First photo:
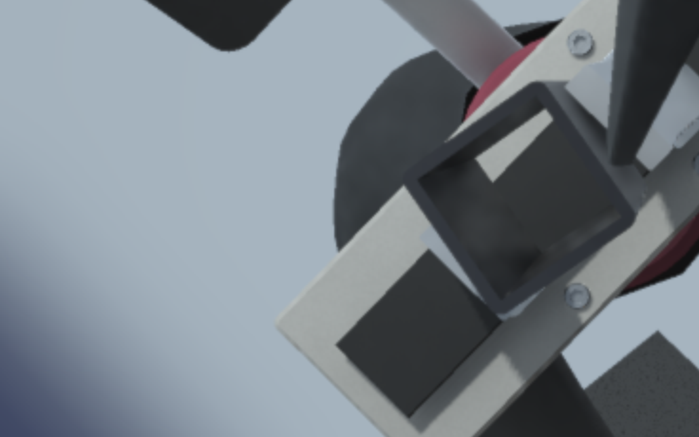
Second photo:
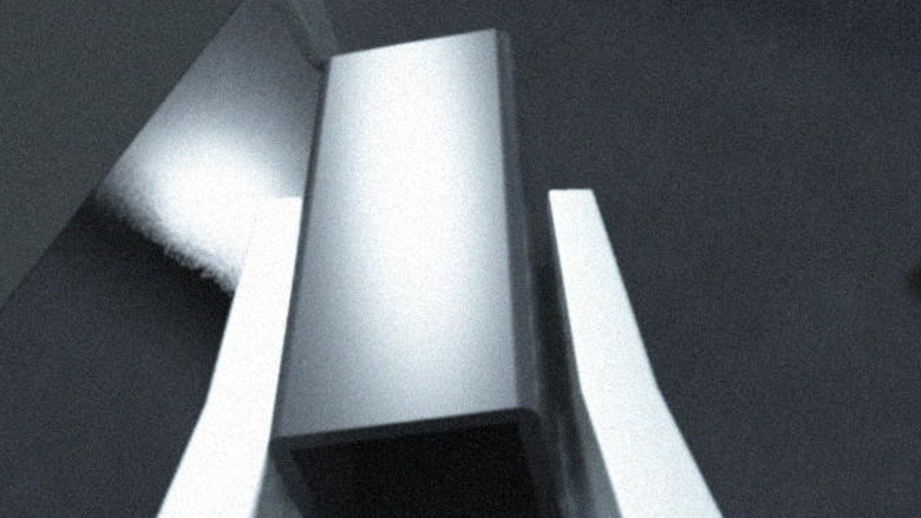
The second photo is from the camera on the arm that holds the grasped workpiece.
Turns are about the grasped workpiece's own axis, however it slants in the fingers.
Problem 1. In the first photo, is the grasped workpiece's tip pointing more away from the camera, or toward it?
Toward
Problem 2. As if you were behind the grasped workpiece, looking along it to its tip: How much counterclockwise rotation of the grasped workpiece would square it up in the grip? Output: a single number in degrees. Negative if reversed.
-11
